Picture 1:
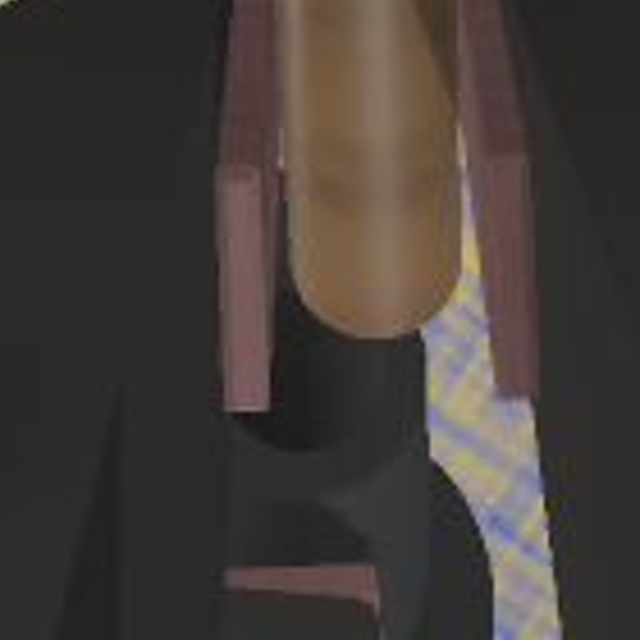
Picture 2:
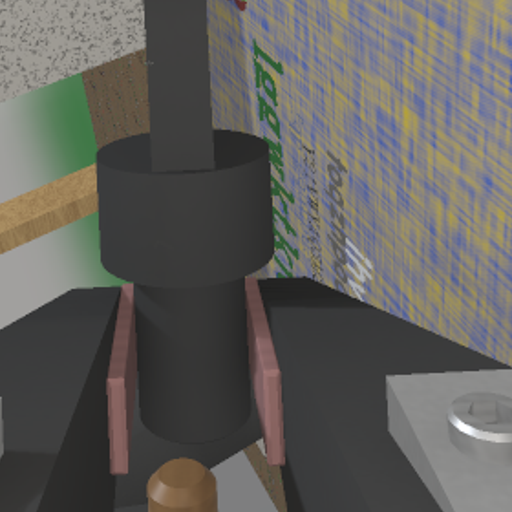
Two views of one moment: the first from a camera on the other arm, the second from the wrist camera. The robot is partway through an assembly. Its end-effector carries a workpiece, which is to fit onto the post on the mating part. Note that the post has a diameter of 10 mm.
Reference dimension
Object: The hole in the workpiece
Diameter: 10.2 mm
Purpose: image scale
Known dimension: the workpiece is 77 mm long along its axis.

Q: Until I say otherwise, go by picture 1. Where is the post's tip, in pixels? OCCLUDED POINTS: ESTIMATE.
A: (377, 274)

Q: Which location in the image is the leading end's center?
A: (303, 366)

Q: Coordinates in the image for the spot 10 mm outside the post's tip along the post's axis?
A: (381, 389)

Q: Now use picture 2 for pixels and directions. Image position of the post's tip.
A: (181, 472)

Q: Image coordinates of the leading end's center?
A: (195, 410)

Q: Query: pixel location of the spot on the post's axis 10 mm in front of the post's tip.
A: (178, 401)

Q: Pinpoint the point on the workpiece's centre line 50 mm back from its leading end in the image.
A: (177, 47)

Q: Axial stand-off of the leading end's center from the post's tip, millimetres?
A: 11 mm

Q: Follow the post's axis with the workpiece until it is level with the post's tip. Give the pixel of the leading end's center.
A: (199, 493)

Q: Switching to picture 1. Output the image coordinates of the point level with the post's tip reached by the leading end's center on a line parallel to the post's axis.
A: (295, 237)

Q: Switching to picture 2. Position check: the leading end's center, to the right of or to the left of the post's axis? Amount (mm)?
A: Right, 2 mm

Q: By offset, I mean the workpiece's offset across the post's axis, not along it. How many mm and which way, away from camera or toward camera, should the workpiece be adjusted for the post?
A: 5 mm away from the camera.

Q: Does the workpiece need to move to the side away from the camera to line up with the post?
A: Yes

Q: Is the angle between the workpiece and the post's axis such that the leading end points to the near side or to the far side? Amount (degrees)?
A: Far side, 1.0°

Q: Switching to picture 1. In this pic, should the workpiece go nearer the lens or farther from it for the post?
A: Nearer
